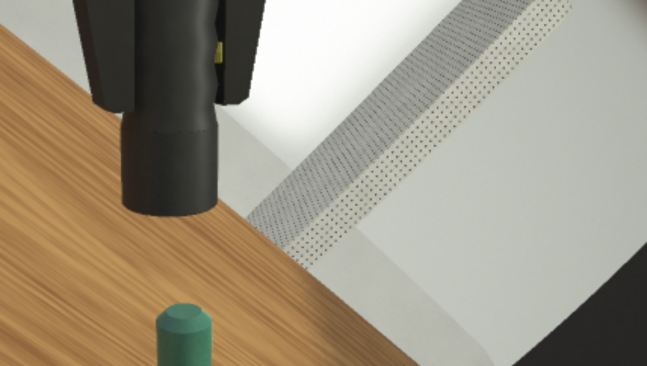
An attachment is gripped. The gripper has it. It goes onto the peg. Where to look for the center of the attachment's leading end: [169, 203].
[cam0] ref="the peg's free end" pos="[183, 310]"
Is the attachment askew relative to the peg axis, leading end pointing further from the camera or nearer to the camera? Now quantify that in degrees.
0°

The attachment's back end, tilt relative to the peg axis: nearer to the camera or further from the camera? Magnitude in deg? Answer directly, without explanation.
0°

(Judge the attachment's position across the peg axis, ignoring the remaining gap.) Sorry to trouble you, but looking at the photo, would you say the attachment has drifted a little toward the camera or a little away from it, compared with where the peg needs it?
toward

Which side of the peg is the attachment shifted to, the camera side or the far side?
The camera side, 4 mm.

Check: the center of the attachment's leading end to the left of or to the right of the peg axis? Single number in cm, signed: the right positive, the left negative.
-0.2
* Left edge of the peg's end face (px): [166, 310]
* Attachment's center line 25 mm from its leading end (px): [168, 23]
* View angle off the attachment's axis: 74°
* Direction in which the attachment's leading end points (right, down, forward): [0.00, 0.95, 0.33]
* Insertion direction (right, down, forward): [0.01, 0.94, 0.33]
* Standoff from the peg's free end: 1.9 cm
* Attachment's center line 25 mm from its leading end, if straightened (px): [167, 23]
